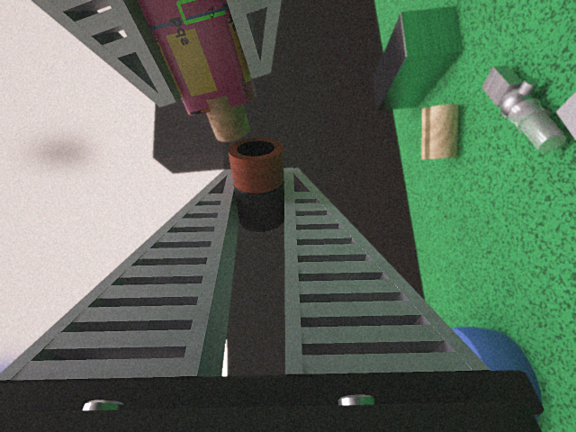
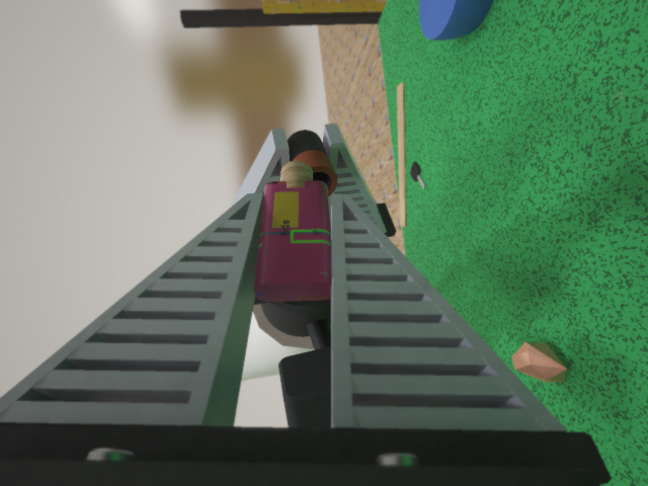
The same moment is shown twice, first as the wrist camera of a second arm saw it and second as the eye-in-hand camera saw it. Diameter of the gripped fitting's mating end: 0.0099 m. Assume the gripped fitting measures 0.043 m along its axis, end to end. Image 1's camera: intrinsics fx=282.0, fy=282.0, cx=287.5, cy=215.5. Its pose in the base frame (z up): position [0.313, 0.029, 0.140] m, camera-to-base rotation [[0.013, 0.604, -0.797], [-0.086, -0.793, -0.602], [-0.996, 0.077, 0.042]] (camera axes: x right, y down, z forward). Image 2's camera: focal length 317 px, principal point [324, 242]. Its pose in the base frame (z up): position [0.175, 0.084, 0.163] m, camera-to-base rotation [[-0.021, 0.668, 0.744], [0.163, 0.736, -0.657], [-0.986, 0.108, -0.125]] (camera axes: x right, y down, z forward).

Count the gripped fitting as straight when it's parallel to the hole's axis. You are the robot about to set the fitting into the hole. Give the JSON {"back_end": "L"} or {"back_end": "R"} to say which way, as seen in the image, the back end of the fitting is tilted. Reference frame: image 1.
{"back_end": "L"}
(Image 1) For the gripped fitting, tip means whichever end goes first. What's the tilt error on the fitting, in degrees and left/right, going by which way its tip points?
11° right
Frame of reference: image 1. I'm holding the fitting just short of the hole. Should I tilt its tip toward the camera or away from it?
Toward the camera.
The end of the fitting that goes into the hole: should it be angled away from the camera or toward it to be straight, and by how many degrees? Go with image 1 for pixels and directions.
Toward the camera, 2°
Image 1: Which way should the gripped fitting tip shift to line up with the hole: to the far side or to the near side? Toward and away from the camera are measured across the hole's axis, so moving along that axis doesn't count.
near side
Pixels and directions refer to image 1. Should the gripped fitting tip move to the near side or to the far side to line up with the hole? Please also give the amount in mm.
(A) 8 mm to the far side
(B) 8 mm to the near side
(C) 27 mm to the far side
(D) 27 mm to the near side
B
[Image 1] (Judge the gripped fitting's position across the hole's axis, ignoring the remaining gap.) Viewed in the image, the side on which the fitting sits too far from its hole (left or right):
Left
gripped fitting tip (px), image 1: [233, 133]
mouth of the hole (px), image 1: [255, 148]
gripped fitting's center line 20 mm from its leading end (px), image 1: [205, 56]
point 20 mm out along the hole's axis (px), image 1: [248, 64]
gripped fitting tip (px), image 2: [296, 172]
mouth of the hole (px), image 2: [316, 184]
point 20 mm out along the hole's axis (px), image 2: [331, 225]
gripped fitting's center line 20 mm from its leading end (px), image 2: [296, 220]
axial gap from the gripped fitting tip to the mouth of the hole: 2 mm
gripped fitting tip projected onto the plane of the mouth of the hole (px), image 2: [296, 169]
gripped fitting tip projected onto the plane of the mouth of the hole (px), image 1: [234, 138]
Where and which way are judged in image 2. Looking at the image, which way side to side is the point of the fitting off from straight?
Right
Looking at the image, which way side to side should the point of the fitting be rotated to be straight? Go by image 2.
Left
